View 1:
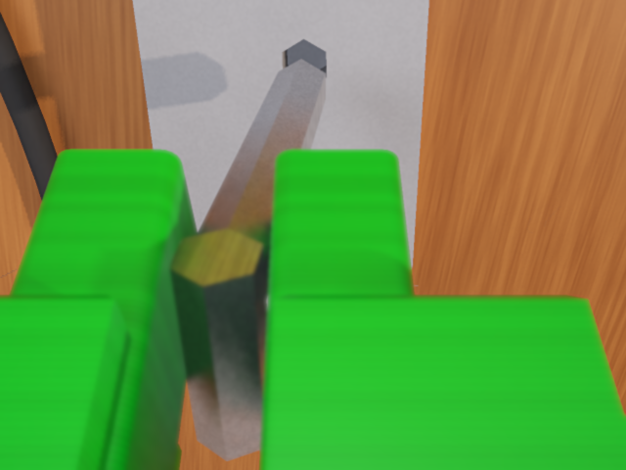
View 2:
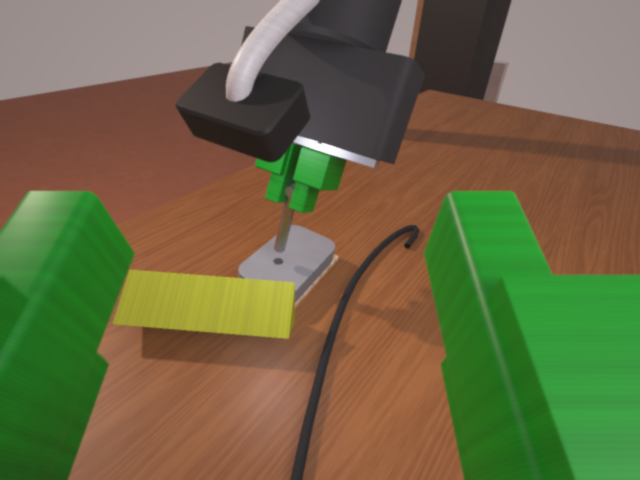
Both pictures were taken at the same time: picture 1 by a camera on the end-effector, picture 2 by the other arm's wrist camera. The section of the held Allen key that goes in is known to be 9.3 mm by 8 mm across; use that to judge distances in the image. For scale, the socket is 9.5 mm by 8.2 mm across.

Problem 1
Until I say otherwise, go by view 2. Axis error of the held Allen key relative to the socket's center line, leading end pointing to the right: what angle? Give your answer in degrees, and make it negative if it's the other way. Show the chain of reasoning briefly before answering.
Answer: Leading end at (279, 249)
50 mm back along its center line: (291, 198)
If it were straight, that would be at (282, 198)
The difference has a component of 9.0 px to the right
At about 1.34 px/mm, that's 9.0 / 1.34 = 6.7 mm
Its back end leans asin(6.7 / 50) = 8° that way, so its leading end points to the left
Answer: -8
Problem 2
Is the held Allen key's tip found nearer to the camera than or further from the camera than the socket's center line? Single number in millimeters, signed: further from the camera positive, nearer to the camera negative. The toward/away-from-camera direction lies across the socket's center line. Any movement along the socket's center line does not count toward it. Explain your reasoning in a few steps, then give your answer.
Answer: View 2: leading end at (279, 249), socket at (278, 261)
View 1: leading end at (302, 84), socket at (304, 65)
Let g be the gap along the axis, d the offset away from view 2's camera, and s the offset to the right in view 2
s ≈ 0.1 mm
In view 2 it looks 9.4 mm out along the axis: 0.75 g + 0.67 d = 9.4
In view 1 it looks 0.5 mm across the axis (right is positive): 0.75 d - 0.66 s = 0.5
Solving: g = 11.9 mm, d = 0.8 mm
Answer: 0.8
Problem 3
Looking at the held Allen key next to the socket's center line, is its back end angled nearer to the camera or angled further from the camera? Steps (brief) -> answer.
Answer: Leading end at (279, 249)
50 mm back along its center line: (291, 198)
If it were straight, that would be at (282, 198)
The difference has a component of 1.8 px further from the camera
At about 0.71 px/mm, that's 1.8 / 0.71 = 2.5 mm
Its back end leans asin(2.5 / 50) = 3° that way, so its leading end points nearer to the camera
Answer: Further
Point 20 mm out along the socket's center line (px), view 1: (297, 93)
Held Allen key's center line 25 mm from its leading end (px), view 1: (276, 150)
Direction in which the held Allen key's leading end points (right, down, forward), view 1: [0.13, -0.55, 0.82]
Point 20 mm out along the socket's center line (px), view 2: (279, 242)
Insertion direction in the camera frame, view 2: [-0.12, 0.78, 0.61]
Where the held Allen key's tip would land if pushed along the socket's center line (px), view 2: (278, 260)
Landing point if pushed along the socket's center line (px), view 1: (306, 68)
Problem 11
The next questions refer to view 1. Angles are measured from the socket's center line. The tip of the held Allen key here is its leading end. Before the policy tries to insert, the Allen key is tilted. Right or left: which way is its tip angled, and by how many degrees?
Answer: Right, 5 degrees
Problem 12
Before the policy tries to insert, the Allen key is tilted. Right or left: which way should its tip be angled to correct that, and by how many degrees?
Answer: Left, 5 degrees
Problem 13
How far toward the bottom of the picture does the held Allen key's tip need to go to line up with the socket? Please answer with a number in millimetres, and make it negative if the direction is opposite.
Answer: -0.6
